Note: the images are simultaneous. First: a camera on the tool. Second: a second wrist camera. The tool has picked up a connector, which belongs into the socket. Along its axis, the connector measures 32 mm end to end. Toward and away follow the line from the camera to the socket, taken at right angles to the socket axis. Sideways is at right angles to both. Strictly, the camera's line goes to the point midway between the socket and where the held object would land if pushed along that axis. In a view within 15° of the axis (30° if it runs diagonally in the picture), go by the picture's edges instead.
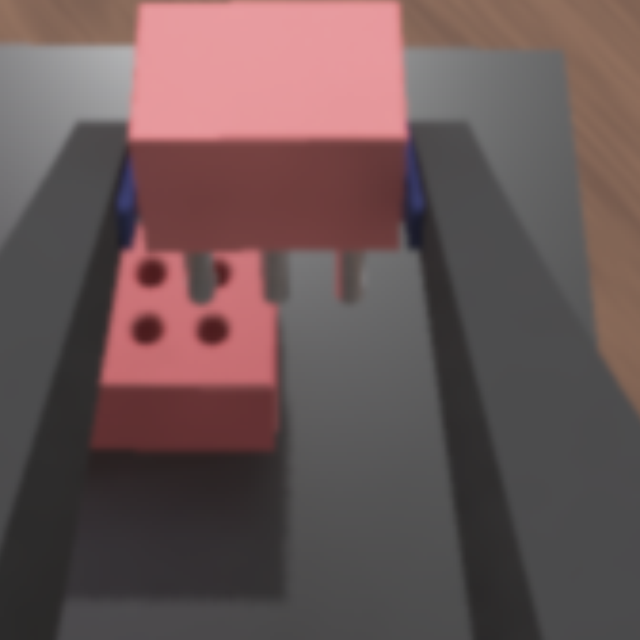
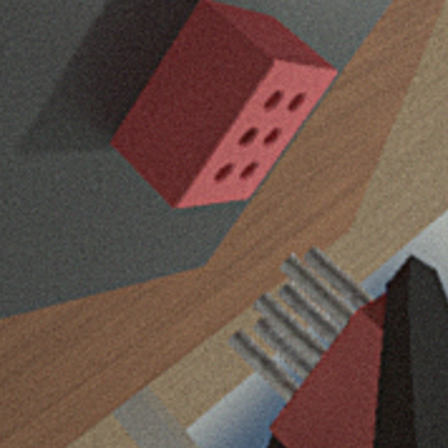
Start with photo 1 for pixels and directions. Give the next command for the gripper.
Tilt the connector's back end 3° nearer to the camera, pivoting on its tip. Shift the connector 15.0 mm to the left and 8.9 mm further from the camera. Then push it straight in.

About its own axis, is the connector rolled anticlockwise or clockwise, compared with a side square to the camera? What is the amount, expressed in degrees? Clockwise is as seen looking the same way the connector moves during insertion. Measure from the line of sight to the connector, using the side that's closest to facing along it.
Clockwise, 2°
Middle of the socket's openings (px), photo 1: (149, 300)
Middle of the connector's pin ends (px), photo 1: (275, 261)
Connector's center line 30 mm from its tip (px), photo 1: (268, 81)
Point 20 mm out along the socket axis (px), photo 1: (135, 211)
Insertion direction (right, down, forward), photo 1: [0.00, 0.57, 0.82]
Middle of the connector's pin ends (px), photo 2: (272, 293)
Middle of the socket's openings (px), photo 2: (260, 137)
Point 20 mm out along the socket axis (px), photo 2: (340, 211)
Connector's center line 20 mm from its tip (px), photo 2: (362, 379)
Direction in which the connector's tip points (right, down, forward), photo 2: [-0.74, -0.60, 0.30]
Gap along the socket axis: 21.3 mm
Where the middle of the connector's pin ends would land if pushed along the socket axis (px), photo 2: (189, 208)
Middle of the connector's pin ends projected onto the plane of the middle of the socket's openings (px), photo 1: (276, 354)
